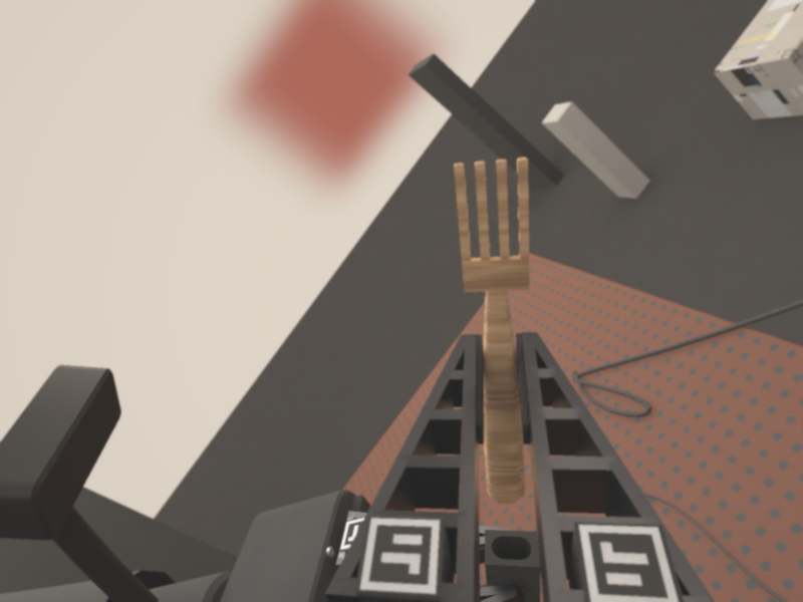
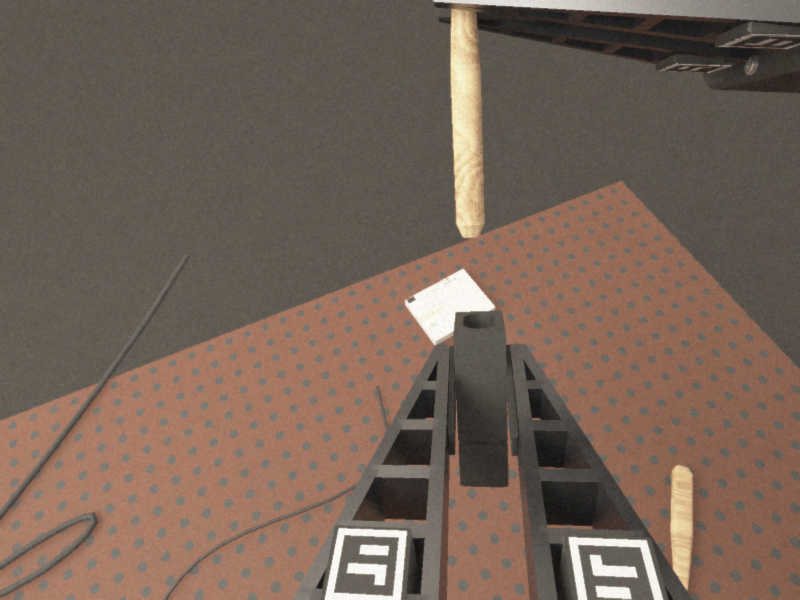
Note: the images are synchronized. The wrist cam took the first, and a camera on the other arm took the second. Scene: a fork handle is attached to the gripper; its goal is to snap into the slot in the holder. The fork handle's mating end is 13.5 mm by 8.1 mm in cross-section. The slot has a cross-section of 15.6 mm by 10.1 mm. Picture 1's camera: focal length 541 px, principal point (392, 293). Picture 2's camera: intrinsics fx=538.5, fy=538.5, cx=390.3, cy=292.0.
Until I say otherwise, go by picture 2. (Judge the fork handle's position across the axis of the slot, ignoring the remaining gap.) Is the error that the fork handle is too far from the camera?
No
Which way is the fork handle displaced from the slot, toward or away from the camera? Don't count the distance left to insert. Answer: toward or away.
toward
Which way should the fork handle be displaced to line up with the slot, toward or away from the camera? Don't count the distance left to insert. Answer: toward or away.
away
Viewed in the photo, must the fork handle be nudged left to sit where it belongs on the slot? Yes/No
No
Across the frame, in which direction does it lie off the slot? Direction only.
left
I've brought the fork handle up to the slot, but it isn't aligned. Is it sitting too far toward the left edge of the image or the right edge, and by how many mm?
The left edge, 1.5 mm
